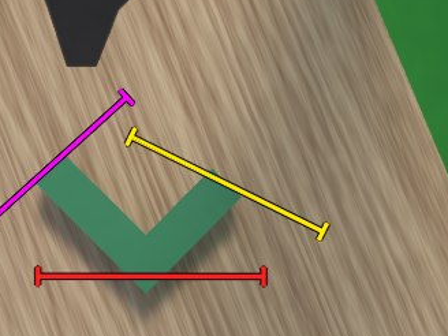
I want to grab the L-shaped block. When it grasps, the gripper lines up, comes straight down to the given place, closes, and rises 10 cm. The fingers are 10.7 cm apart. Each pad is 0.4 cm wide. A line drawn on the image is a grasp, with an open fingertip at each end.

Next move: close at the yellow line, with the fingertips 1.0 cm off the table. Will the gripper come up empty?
Yes
